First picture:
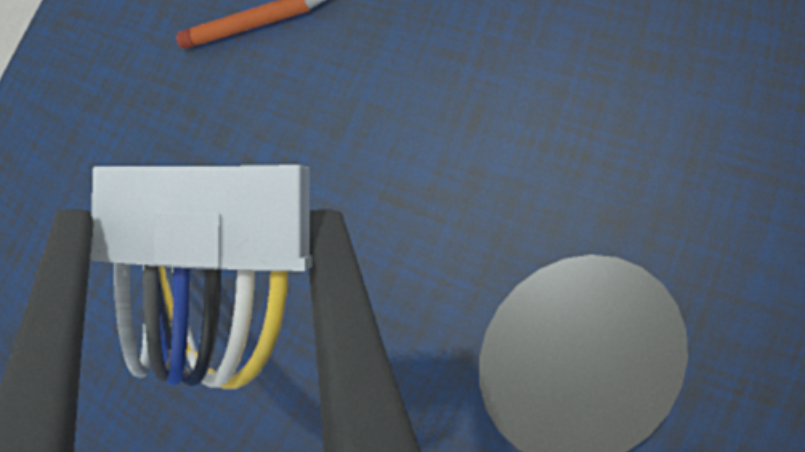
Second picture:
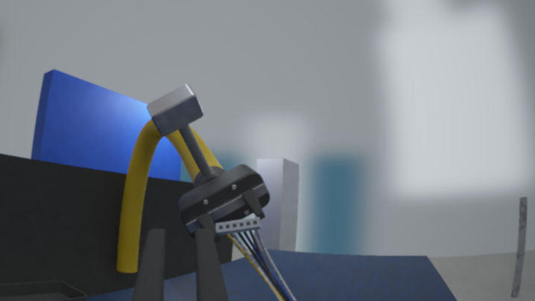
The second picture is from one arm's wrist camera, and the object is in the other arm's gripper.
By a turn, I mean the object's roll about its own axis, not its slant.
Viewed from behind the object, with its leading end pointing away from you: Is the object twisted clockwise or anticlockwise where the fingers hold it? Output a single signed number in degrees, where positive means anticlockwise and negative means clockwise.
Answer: 21
